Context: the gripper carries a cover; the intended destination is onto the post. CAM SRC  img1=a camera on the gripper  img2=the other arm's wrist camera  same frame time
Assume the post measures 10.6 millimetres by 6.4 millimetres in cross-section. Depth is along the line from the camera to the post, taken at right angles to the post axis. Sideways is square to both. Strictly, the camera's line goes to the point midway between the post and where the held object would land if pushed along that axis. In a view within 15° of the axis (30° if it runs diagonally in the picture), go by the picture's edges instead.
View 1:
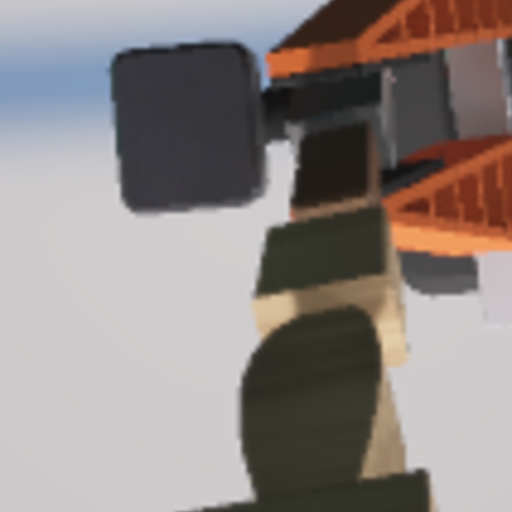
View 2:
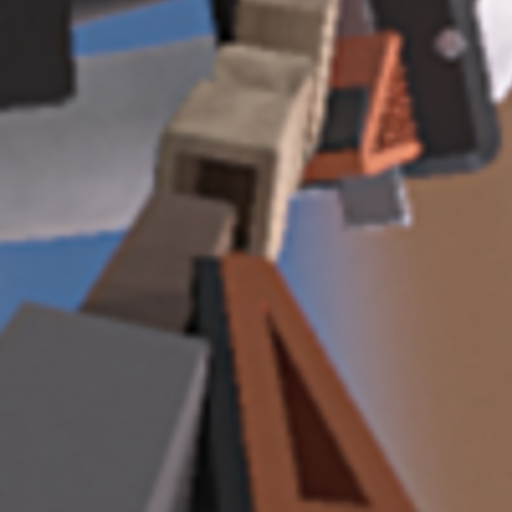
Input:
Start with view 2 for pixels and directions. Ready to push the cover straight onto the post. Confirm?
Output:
Yes. It's lined up and straight, so guide it straight on.
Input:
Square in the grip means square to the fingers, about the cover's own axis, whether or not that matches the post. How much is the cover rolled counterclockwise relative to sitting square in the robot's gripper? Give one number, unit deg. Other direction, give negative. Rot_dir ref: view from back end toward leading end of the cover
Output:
18
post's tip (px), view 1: (335, 221)
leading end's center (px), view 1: (334, 254)
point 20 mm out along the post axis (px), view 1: (330, 281)
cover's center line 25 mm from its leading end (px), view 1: (329, 343)
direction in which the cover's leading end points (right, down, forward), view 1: [0.06, -0.28, 0.96]
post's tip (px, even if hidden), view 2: (186, 260)
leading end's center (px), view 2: (208, 223)
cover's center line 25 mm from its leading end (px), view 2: (241, 152)
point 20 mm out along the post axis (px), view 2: (218, 191)
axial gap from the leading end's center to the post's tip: 11 mm
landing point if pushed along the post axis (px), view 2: (190, 263)
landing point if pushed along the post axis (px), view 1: (337, 224)
